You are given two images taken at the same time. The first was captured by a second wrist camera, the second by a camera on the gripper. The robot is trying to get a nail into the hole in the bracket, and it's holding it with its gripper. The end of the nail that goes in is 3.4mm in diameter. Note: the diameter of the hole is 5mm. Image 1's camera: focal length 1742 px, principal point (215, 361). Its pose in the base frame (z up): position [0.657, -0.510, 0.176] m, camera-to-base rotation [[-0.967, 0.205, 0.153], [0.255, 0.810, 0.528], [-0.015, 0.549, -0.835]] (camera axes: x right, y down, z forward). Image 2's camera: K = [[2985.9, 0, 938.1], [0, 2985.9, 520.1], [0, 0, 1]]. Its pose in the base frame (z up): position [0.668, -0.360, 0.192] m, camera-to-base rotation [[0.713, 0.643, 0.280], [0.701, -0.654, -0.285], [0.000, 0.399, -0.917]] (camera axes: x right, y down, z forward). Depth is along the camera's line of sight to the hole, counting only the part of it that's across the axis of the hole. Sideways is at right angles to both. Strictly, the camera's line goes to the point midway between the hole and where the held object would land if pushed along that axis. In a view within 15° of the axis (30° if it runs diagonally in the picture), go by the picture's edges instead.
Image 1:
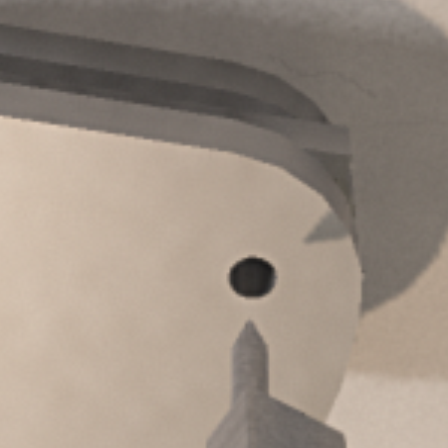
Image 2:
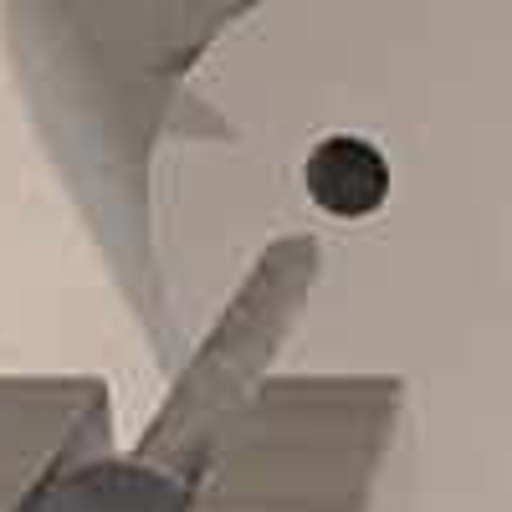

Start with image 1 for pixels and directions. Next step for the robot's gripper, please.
Move the nail 1 mm further from the camera. Then guide it straight in.
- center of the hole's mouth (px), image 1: (252, 278)
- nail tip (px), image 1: (249, 321)
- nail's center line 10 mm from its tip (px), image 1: (249, 378)
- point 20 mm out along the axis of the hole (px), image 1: (253, 387)
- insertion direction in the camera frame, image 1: [0.02, -0.55, 0.84]
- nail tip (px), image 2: (309, 237)
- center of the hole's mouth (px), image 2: (347, 176)
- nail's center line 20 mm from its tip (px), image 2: (232, 362)
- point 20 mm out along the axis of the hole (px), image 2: (278, 287)
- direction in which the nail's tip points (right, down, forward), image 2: [0.00, -0.40, 0.92]
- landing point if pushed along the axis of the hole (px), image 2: (340, 186)
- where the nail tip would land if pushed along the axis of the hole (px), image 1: (249, 272)
